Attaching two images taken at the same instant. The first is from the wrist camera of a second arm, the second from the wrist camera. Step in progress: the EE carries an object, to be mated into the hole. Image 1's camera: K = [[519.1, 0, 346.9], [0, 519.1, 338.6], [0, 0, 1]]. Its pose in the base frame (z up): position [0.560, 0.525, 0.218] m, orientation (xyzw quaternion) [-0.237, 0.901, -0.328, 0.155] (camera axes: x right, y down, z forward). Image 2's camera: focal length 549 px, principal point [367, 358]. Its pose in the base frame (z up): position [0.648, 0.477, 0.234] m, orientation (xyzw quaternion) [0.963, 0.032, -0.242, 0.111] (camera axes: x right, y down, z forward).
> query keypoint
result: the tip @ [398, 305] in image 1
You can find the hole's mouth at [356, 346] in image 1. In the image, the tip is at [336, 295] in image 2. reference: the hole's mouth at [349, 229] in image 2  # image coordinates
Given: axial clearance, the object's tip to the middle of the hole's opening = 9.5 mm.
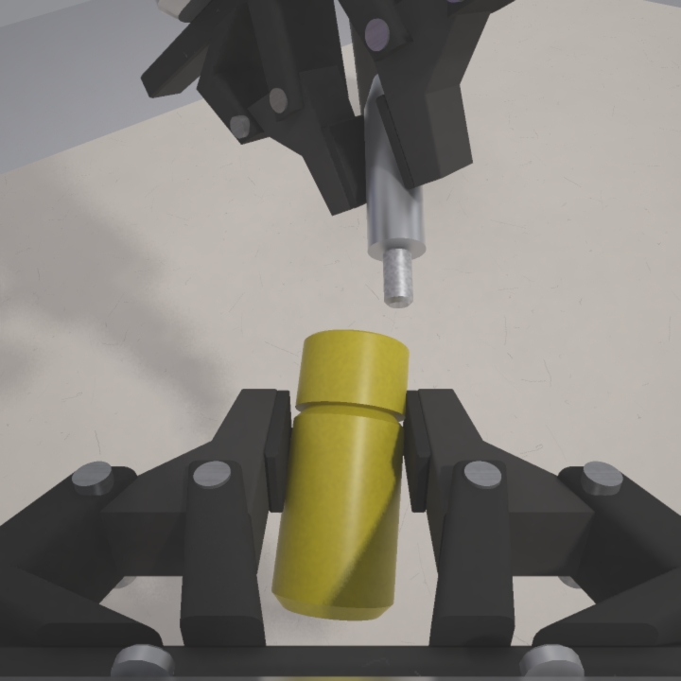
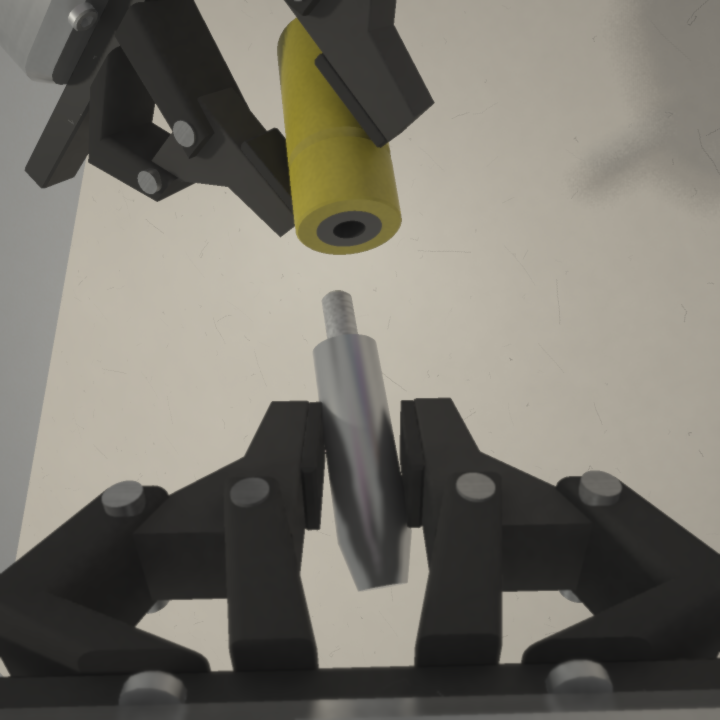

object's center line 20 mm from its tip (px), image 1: [395, 208]
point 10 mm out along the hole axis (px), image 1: [361, 295]
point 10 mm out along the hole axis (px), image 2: [356, 280]
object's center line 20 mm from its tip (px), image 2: [352, 397]
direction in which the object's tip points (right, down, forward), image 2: [-0.16, -0.90, 0.42]
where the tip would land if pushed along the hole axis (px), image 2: [330, 249]
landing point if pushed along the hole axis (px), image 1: [395, 353]

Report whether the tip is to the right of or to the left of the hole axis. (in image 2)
left

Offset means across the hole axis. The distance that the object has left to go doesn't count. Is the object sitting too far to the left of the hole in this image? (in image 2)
Yes

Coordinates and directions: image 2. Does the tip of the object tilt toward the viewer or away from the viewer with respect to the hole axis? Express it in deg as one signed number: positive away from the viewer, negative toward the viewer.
+7

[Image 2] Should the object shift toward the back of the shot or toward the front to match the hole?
Toward the front

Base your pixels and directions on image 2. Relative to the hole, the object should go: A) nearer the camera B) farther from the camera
A

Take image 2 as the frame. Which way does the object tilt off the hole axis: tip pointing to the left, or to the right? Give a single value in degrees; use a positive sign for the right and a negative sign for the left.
-2

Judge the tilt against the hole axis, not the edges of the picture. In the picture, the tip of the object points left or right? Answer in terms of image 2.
left
